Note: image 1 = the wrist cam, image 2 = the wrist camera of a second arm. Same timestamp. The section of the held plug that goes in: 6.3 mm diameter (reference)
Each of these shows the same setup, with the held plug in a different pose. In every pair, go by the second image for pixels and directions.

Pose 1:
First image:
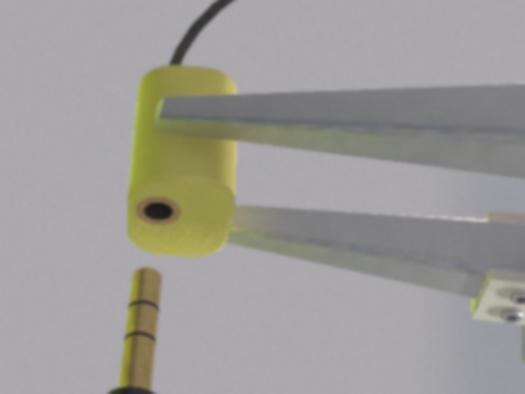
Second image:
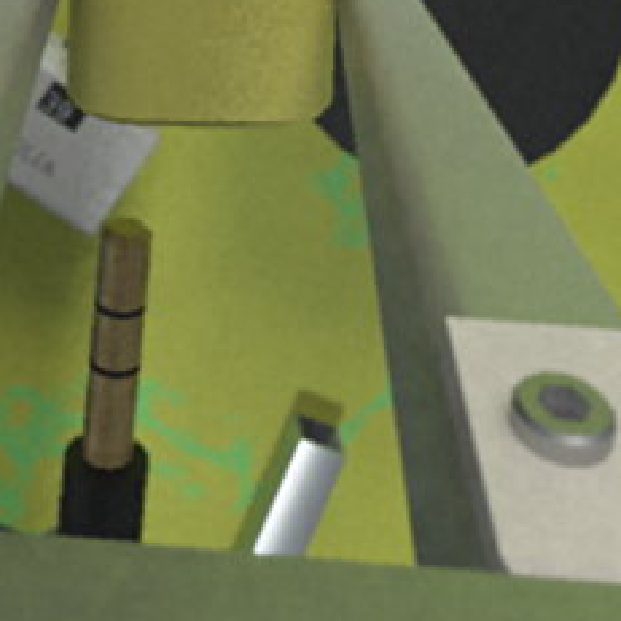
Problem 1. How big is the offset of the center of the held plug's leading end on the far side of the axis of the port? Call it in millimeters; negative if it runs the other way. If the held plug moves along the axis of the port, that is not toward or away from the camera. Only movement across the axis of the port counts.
1
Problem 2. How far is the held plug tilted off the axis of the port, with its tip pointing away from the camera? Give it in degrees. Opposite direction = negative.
-1
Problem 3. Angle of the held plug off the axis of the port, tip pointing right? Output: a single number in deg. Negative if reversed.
3
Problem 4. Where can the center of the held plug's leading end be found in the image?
(127, 226)

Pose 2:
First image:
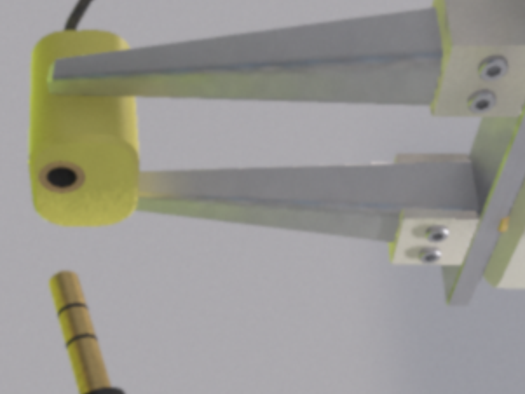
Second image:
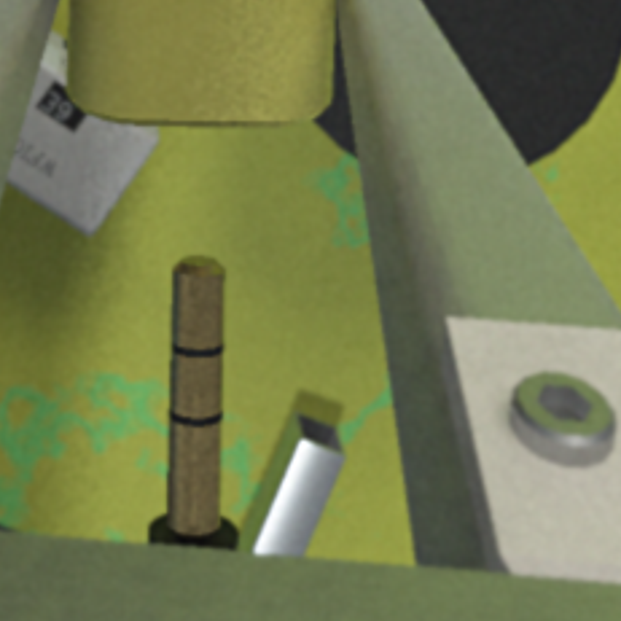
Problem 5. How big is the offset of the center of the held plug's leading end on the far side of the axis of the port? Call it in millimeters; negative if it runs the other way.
1
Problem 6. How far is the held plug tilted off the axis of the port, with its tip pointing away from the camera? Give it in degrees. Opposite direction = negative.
13
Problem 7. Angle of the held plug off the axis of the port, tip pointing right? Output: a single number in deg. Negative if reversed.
-1
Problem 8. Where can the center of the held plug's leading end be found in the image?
(198, 260)

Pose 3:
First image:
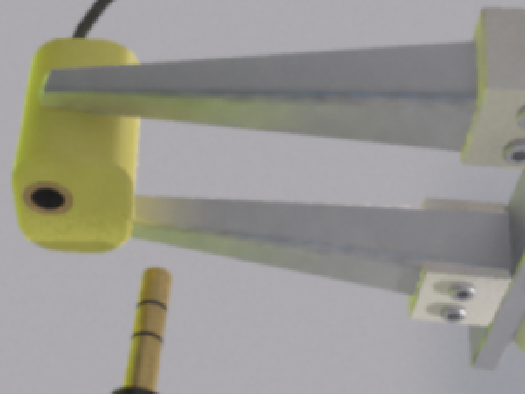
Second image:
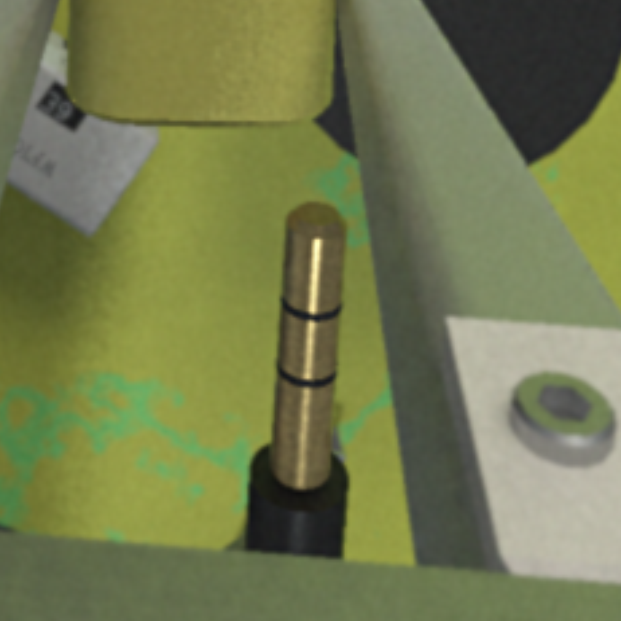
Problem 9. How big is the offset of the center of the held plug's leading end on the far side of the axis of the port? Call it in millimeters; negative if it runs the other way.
-21
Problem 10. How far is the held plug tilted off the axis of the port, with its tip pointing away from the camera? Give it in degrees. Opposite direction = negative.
-5
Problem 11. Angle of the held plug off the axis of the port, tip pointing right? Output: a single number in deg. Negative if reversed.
1
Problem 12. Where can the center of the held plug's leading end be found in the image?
(317, 213)

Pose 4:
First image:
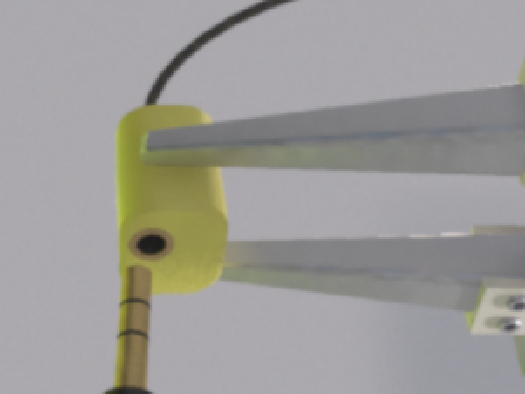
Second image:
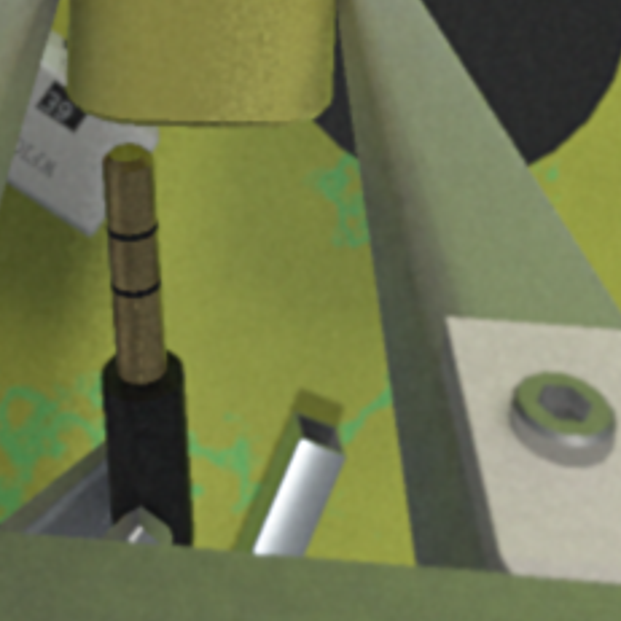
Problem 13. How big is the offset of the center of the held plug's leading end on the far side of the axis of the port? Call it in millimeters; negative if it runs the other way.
3
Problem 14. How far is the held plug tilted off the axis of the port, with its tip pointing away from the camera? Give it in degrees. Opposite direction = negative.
-5
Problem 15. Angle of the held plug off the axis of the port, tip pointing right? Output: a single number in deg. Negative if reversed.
-5
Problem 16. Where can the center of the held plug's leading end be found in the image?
(127, 152)

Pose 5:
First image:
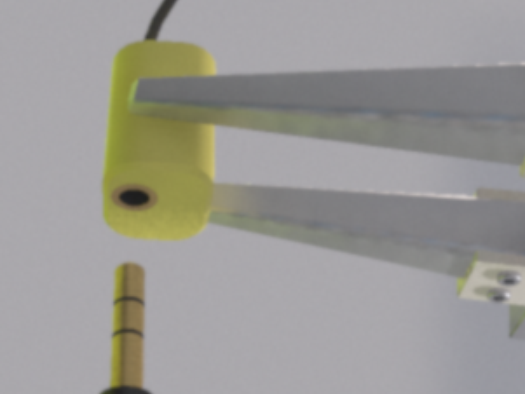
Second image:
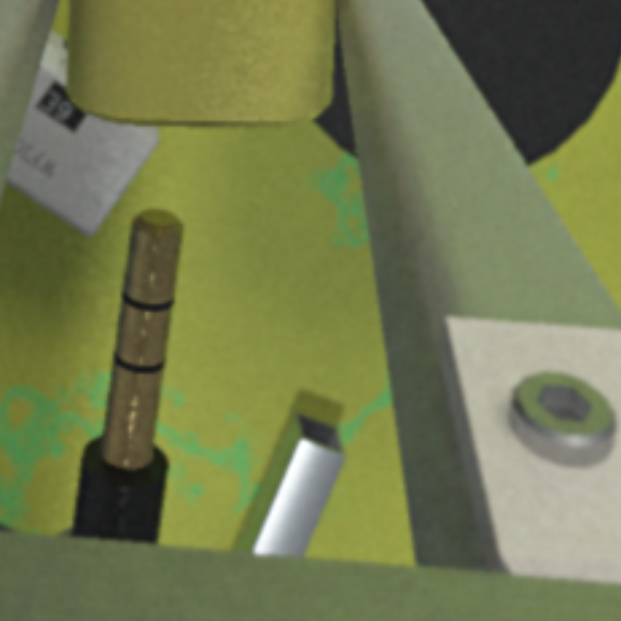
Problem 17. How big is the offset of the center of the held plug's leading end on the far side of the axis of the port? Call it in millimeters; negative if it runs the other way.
0
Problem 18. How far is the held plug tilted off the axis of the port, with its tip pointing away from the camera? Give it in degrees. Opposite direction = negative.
2
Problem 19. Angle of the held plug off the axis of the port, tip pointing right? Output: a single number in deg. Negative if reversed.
6
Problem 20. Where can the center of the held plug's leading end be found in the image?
(159, 216)
